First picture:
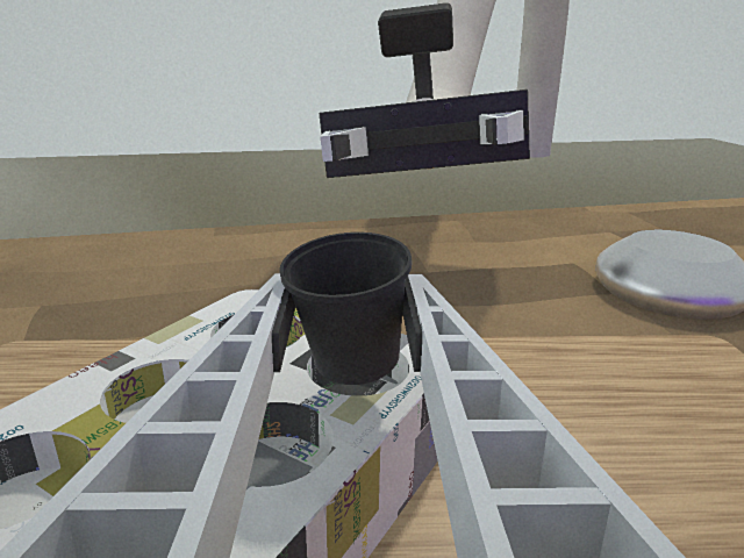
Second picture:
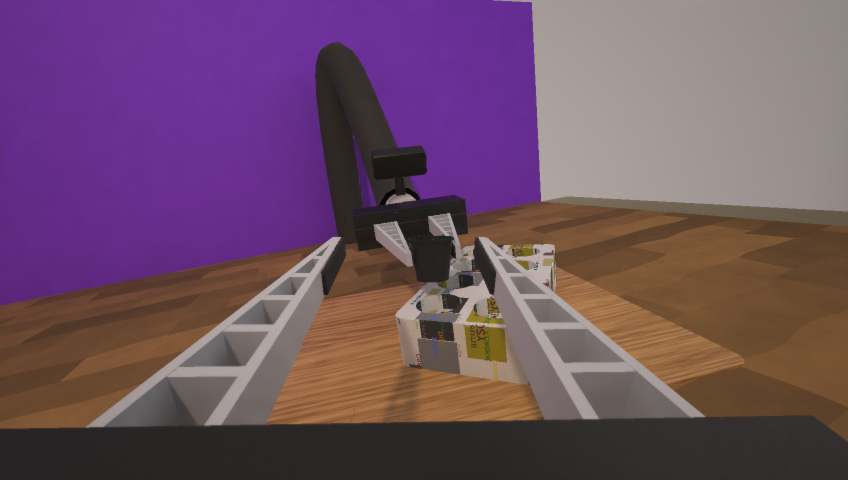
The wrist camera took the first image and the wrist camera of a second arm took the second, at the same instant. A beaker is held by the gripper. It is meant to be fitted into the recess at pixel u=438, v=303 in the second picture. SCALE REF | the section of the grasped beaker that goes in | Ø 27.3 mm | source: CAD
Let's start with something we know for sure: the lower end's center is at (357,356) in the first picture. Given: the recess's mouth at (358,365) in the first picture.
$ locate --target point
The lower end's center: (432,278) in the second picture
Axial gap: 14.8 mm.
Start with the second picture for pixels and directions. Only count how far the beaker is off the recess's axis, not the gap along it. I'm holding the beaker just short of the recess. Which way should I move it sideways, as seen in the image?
Right.

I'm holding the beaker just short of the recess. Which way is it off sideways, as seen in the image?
Left.

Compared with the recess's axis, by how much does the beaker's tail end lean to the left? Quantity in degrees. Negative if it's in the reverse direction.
-5

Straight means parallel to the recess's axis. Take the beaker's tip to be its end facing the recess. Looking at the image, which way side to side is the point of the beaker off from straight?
Left

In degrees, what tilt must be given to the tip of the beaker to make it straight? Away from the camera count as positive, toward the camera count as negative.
+8°

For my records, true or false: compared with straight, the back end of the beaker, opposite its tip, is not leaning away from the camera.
False

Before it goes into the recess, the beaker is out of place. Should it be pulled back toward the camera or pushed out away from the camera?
Pulled back

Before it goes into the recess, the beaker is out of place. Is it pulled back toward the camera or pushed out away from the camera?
Pushed out
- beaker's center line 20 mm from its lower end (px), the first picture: (350,304)
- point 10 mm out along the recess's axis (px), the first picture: (358,341)
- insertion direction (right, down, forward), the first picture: [-0.02, 0.91, 0.40]
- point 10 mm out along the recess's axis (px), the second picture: (437,291)
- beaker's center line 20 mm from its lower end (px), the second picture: (431,255)
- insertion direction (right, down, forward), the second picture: [0.13, 0.97, 0.22]
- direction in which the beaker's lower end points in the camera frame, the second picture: [0.04, 0.99, 0.09]
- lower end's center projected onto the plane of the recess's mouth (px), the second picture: (434,295)
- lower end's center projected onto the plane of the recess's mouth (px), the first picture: (357,394)
